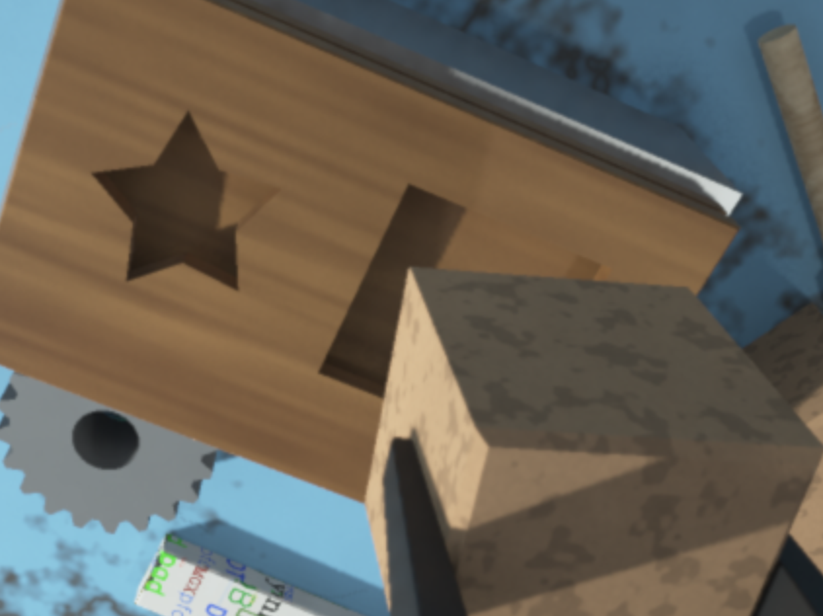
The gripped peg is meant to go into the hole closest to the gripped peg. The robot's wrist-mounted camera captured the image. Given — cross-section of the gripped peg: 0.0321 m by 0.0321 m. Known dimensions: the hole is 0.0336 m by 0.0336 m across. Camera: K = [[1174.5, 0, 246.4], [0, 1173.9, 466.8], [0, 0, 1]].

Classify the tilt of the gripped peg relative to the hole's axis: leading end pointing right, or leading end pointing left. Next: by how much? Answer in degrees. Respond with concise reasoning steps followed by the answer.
Leading end at x=515, y=396
30 mm back along its center line: x=589, y=548
If it were straight, that would be at x=552, y=535
The difference has a component of 33.6 px right
At about 10.49 px/mm, that's 33.6 / 10.49 = 3.2 mm
Its rear end leans asin(3.2 / 30) = 6° that way, so its leading end points left
Answer: 6 degrees left

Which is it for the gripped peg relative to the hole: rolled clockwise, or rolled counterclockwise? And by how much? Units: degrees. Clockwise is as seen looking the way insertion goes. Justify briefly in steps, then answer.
Across its leading end, its midline runs from x=393, y=388 to x=634, y=403
Matched to the hole, that would run from x=404, y=358 to x=621, y=431
So it's rolled about 16° counterclockwise
Answer: 16 degrees counterclockwise

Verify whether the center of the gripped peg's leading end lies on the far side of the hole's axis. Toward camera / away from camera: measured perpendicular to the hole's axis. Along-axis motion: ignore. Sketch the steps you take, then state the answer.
Leading end at x=515, y=396, hole at x=460, y=322
Gap along the axis ≈ 42.5 mm
Pushed straight in, it lands at x=482, y=268
Its miss has a component of 47.6 px to the near side
Scale that way ≈ 6.05 px/mm
Offset = 47.6 / 6.05 = 7.9 mm
Answer: no

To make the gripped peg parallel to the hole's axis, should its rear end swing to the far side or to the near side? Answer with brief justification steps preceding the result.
Leading end at x=515, y=396
30 mm back along its center line: x=589, y=548
If it were straight, that would be at x=552, y=535
The difference has a component of 22.1 px to the far side
At about 8.35 px/mm, that's 22.1 / 8.35 = 2.6 mm
Its rear end leans asin(2.6 / 30) = 5° that way, so its leading end points to the near side
Answer: near side

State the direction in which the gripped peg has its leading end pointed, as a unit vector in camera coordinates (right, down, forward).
[-0.05, -0.55, 0.83]
